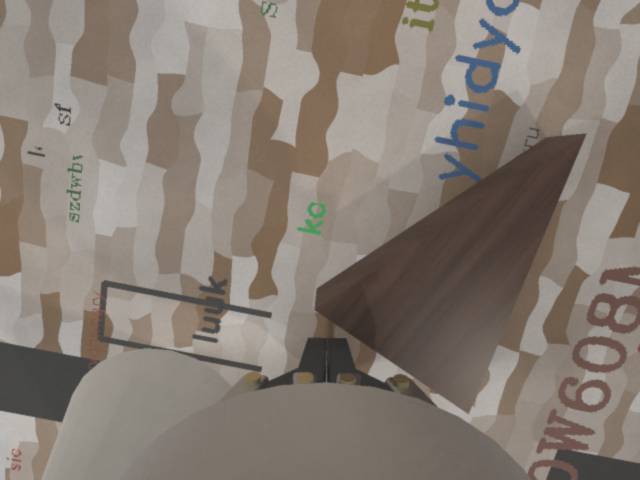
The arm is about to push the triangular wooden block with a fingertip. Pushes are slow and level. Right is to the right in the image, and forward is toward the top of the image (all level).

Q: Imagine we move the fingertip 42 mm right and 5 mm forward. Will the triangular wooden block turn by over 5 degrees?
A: Yes.
